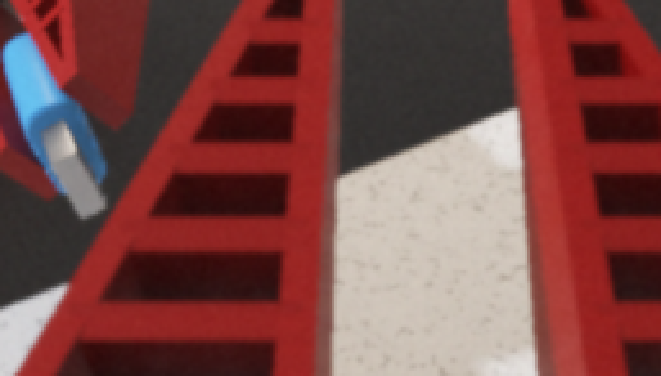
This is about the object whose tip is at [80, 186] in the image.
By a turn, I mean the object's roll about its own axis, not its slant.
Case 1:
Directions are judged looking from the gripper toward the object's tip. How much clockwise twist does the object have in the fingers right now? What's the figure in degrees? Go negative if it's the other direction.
-21.9
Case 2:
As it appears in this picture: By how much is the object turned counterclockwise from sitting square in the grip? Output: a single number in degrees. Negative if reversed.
-21.9
